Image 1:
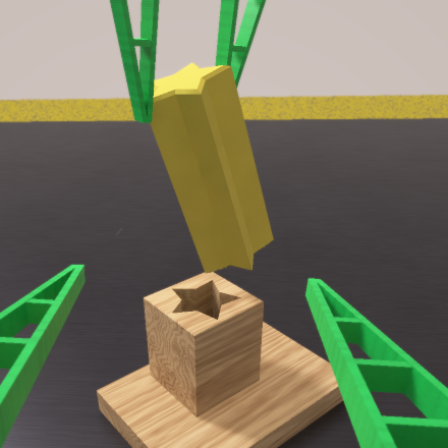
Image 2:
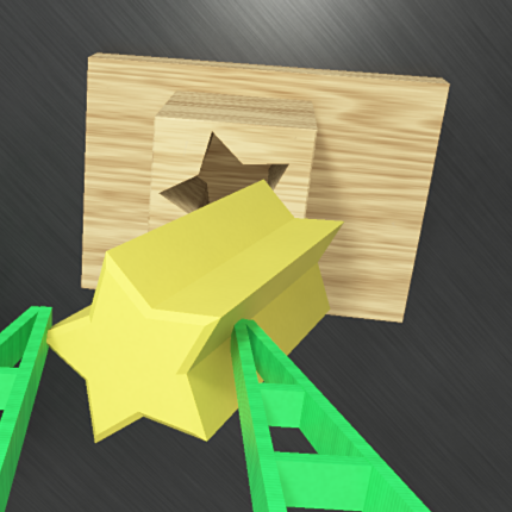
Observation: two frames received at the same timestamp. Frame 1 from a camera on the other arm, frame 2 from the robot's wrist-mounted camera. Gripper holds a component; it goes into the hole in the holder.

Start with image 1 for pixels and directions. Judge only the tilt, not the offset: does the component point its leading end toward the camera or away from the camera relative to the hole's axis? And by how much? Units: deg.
10 degrees away

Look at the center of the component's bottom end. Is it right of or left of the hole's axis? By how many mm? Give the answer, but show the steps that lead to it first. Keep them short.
Leading end at (235, 252), hole at (202, 299)
Gap along the axis ≈ 19.8 mm
Pushed straight in, it lands at (234, 294)
Its miss has a component of 31.3 px right
Scale that way ≈ 2.36 px/mm
Offset = 31.3 / 2.36 = 13.3 mm
=> 13.3 mm right

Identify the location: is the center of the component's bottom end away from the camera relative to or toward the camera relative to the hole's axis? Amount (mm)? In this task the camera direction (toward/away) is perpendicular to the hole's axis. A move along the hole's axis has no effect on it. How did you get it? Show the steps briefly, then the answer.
Image 1: leading end at (235, 252), hole at (202, 299)
Image 2: leading end at (278, 253), hole at (227, 199)
Let g be the gap along the axis, d the offset away from image 1's camera, and s the offset to the right in image 1
s ≈ 13.3 mm
In image 1 it looks 18.7 mm out along the axis: 0.84 g + 0.54 d - 0.02 s = 18.7
In image 2 it looks 8.7 mm out along the axis: 0.26 g - 0.81 d + 0.53 s = 8.7
Solving: g = 19.8 mm, d = 4.3 mm
=> 4.3 mm away

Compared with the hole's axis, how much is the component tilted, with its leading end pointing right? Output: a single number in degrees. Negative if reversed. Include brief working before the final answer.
Leading end at (235, 252)
50 mm back along its center line: (200, 141)
If it were straight, that would be at (238, 127)
The difference has a component of 37.3 px left
At about 2.86 px/mm, that's 37.3 / 2.86 = 13.0 mm
Its tail end leans asin(13.0 / 50) = 15° that way, so its leading end points right
=> 15
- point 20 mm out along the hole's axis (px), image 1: (202, 257)
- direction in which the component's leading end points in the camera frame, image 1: [0.29, 0.73, 0.62]
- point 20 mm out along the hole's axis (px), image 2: (221, 223)
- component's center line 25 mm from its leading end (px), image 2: (238, 282)
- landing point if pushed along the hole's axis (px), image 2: (279, 227)

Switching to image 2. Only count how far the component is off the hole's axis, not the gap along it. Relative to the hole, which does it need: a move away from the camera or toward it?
toward

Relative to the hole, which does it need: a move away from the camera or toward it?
toward
